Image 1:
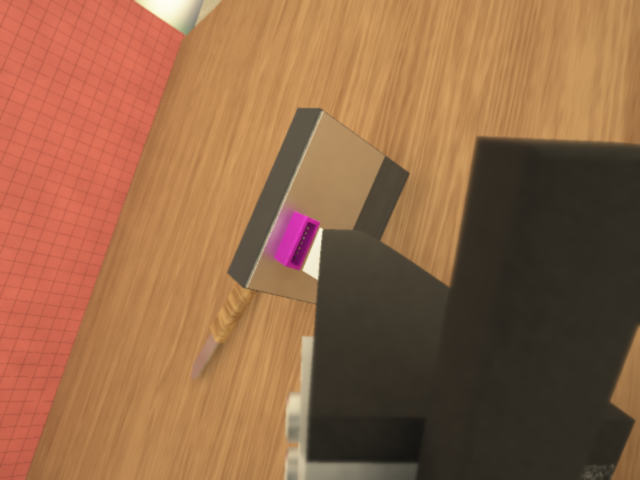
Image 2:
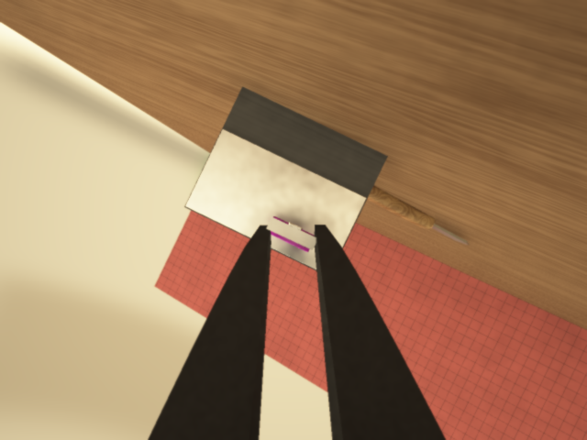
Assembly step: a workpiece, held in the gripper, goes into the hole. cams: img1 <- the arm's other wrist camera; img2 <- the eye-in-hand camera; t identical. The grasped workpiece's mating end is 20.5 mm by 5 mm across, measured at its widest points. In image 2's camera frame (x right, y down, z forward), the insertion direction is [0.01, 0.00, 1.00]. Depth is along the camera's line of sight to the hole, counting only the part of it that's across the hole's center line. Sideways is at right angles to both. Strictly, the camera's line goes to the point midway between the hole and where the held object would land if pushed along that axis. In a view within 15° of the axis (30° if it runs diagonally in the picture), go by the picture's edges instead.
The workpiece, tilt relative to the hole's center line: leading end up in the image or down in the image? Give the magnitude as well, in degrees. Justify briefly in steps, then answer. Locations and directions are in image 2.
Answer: Leading end at x=292, y=232
20 mm back along its center line: x=292, y=233
If it were straight, that would be at x=292, y=234
The difference has a component of 1.2 px up in the image
At about 2.27 px/mm, that's 1.2 / 2.27 = 0.5 mm
Its rear end leans asin(0.5 / 20) = 1° that way, so its leading end points down in the image
Final answer: down, 1°
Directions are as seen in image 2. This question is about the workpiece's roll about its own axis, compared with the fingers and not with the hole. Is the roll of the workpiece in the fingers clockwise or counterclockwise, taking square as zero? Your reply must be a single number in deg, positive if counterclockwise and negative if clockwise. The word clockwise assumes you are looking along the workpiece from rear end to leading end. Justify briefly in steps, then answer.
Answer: Across its leading end, its midline runs from x=274, y=223 to x=311, y=240
Square in the fingers, that would run from x=272, y=232 to x=312, y=231
So it's rolled about 26° clockwise
Final answer: -26
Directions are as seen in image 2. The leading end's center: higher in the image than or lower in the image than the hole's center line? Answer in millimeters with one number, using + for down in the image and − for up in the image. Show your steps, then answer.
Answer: Leading end at x=292, y=232, hole at x=290, y=234
Gap along the axis ≈ 7.2 mm
Pushed straight in, it lands at x=292, y=231
Its miss has a component of 3.0 px up in the image
Scale that way ≈ 1.91 px/mm
Offset = 3.0 / 1.91 = 1.6 mm
Final answer: -1.6
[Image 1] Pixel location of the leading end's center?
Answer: x=314, y=250
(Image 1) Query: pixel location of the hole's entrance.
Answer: x=303, y=244
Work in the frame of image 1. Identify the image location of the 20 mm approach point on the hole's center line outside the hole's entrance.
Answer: x=329, y=258
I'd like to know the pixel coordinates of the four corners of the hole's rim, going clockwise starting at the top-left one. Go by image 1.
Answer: x=308, y=221, x=316, y=225, x=298, y=266, x=289, y=263
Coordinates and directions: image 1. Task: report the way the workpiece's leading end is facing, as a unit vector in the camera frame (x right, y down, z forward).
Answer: [-0.59, -0.27, 0.76]
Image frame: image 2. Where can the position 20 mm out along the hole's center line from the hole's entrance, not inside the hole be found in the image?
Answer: x=290, y=236
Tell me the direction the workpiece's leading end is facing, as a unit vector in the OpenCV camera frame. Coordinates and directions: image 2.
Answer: [0.02, 0.03, 1.00]
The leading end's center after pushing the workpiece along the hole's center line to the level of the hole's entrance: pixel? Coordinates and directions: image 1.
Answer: x=306, y=245
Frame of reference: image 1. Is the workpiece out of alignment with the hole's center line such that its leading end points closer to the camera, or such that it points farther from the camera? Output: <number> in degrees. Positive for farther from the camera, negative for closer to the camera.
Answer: -1
